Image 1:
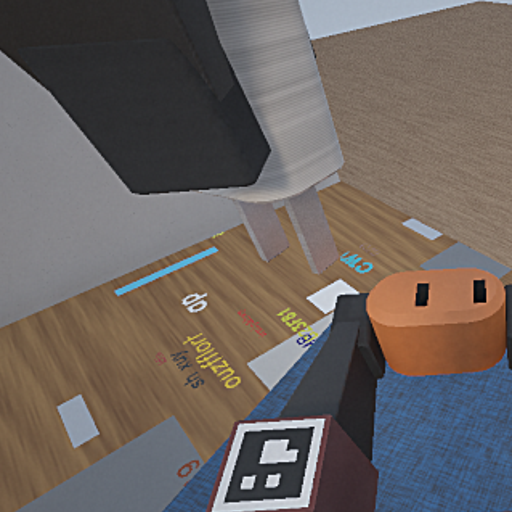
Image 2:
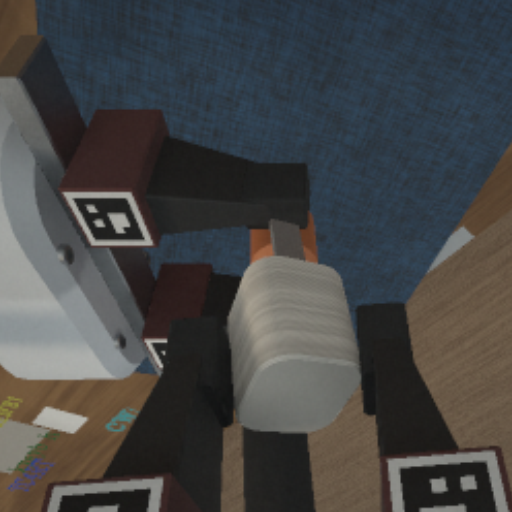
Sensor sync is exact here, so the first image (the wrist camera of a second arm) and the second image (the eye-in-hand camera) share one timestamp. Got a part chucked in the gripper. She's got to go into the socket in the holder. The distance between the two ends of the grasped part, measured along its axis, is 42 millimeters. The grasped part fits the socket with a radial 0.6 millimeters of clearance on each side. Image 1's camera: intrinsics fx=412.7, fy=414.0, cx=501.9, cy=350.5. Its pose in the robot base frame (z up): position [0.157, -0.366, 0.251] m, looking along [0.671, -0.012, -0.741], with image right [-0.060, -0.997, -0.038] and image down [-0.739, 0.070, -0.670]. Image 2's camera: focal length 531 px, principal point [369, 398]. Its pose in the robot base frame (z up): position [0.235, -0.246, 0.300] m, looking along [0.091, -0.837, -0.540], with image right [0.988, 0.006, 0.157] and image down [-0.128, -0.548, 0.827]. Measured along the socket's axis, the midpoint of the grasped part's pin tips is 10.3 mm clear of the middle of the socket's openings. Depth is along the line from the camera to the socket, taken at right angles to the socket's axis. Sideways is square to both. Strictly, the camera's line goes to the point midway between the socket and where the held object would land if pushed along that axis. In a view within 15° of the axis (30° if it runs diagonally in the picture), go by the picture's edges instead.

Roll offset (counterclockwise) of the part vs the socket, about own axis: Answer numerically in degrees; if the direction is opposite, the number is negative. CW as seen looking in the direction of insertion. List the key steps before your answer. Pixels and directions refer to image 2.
Across its tip, its midline runs from [261, 242] to [288, 248]
Matched to the socket, that would run from [260, 247] to [288, 243]
So it's rolled about 25° clockwise
Answer: -25
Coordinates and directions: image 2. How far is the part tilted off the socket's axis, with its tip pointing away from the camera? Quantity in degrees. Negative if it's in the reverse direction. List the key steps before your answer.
If it were straight, the part would be seen about 41° from end-on
It's seen about 41° from end-on
Its back end leans 41 - 41 = 0°
Answer: 0
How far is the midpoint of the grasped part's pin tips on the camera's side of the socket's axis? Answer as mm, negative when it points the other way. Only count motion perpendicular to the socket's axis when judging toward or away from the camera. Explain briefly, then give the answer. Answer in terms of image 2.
Image 2: tip at [274, 245], socket at [285, 300]
Image 1: tip at [301, 260], socket at [451, 292]
Let g be the gap along the axis, d the offset away from image 2's camera, and s the offset to the right in image 2
s ≈ -1.9 mm
In image 2 it looks -12.4 mm out along the axis: 0.73 g + 0.69 d + 0.01 s = -12.4
In image 1 it looks -28.6 mm across the axis (right is positive): 0.98 d + 0.22 s = -28.6
Solving: g = 10.2 mm, d = -28.8 mm
Answer: 28.8
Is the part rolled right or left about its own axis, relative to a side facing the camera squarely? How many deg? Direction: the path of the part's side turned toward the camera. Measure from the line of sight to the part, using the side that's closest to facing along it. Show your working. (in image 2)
Across its tip, its midline runs from [261, 242] to [288, 248]
Square to the camera, that would run from [260, 247] to [288, 243]
So it's rolled about 24° right
Answer: Right, 24 degrees
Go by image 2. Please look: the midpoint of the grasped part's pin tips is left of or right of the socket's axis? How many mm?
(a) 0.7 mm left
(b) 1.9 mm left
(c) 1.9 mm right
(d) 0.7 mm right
b
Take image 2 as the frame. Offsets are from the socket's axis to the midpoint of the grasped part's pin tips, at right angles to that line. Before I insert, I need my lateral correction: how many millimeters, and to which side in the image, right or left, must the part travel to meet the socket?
1.9 mm, right
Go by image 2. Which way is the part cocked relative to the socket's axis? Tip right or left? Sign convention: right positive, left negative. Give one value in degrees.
-4
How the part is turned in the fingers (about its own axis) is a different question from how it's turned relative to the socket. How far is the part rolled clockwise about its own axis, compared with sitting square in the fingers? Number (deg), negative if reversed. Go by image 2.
28
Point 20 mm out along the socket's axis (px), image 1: [437, 210]
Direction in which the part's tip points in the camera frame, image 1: [0.02, 0.70, 0.71]
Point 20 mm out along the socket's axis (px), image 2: [288, 357]
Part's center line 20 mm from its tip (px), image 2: [285, 311]
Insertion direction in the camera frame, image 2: [-0.12, -0.84, 0.53]
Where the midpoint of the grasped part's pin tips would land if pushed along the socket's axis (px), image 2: [273, 215]
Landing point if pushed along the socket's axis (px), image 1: [320, 298]
